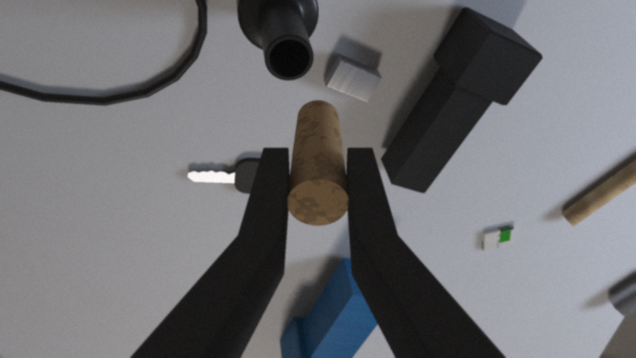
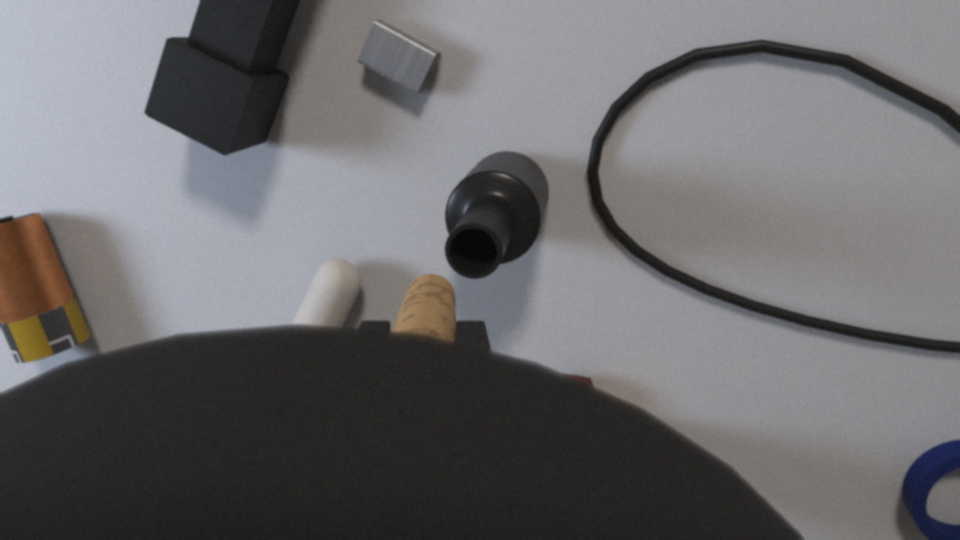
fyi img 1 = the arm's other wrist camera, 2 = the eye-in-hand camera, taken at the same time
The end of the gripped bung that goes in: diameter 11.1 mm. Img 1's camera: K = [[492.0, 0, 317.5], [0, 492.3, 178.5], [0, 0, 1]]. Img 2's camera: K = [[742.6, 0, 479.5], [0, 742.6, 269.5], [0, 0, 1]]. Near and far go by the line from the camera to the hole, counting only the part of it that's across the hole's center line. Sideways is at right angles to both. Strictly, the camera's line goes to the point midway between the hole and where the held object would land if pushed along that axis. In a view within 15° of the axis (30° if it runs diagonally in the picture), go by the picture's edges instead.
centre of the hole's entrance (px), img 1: [289, 58]
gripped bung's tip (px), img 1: [318, 118]
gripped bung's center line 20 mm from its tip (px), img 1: [318, 169]
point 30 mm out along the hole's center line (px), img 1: [302, 112]
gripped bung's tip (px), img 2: [431, 296]
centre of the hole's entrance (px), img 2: [473, 251]
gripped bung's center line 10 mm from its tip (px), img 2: [427, 314]
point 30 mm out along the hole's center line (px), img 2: [449, 291]
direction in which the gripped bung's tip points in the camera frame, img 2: [0.00, -0.31, 0.95]
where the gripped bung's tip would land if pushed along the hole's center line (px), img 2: [460, 251]
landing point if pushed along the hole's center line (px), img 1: [300, 57]

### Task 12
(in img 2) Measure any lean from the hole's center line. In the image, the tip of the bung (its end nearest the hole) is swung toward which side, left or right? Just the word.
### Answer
left

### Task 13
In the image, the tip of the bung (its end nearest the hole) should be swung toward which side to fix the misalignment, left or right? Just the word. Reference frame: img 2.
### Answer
right

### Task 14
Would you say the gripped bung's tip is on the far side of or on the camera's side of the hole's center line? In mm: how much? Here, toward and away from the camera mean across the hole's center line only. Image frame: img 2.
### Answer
1.8 mm to the far side
